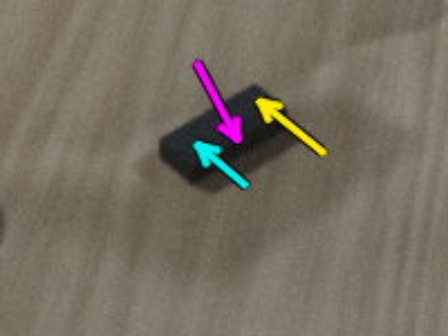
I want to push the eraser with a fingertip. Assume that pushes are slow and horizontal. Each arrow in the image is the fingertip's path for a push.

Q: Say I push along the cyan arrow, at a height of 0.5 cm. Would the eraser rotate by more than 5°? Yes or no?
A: Yes
